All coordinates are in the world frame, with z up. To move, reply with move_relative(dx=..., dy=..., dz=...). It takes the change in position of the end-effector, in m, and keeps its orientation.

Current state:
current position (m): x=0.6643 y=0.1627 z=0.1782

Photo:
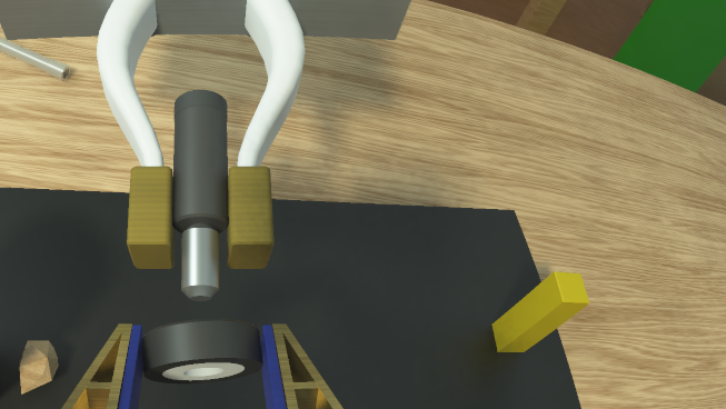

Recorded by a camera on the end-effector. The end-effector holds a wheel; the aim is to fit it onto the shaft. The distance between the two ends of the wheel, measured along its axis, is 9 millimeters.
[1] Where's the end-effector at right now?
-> x=0.6643 y=0.1627 z=0.1782
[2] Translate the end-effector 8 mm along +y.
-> move_relative(dx=0.0000, dy=0.0080, dz=0.0000)
